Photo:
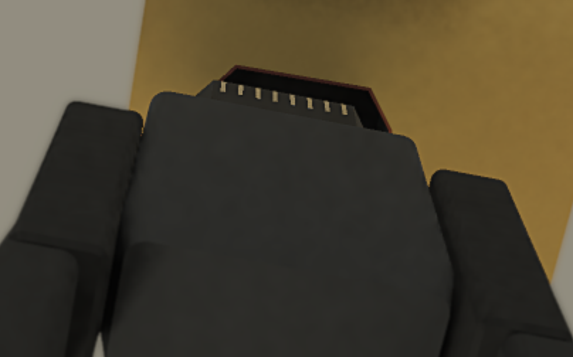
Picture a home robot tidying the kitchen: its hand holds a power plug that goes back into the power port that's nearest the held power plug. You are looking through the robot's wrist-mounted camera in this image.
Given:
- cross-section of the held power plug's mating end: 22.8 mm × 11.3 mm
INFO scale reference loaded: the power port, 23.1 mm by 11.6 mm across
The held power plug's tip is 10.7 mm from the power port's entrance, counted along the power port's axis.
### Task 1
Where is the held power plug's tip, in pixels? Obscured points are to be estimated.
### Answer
[273, 138]

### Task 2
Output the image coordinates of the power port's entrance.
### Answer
[293, 124]

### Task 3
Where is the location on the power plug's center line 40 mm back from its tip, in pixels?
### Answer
[275, 296]

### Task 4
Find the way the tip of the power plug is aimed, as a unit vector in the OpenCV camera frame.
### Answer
[0.01, -0.34, 0.94]

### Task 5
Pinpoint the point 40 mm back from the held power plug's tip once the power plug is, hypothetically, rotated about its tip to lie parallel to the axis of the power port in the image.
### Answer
[275, 296]

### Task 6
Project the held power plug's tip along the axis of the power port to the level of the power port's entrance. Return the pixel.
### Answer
[273, 108]

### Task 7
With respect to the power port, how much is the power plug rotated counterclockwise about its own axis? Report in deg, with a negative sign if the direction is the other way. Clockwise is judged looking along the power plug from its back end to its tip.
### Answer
-1

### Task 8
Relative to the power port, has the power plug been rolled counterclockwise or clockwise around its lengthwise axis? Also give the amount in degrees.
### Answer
Clockwise, 1°

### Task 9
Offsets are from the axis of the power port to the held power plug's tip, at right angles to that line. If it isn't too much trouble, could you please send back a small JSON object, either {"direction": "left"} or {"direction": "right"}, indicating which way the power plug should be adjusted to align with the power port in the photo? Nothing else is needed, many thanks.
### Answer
{"direction": "right"}

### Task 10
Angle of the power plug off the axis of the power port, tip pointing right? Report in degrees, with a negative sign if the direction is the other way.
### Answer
0

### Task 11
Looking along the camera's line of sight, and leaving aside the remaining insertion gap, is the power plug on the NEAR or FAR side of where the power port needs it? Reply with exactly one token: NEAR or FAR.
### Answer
NEAR

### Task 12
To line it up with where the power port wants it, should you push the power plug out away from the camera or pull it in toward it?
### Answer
Push out
